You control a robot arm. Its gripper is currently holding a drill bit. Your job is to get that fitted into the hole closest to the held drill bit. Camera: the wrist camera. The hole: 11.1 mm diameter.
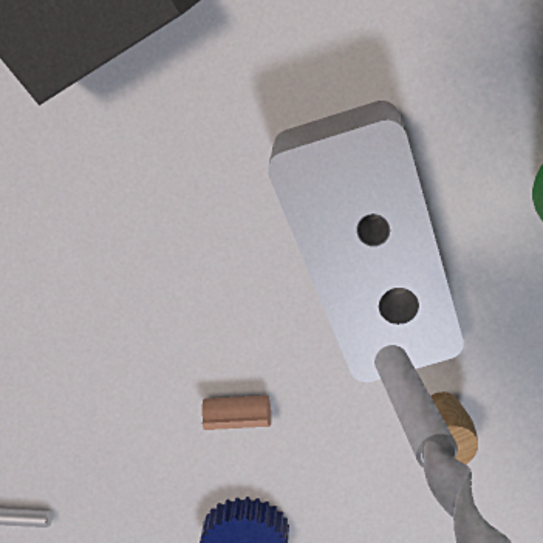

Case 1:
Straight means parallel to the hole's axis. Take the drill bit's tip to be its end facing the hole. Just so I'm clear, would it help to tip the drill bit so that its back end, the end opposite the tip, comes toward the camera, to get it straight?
No
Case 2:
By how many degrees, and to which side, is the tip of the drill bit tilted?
9° to the left
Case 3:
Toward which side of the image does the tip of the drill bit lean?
Left
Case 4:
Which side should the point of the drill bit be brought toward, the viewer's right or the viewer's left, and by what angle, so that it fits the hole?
The viewer's right, 9°
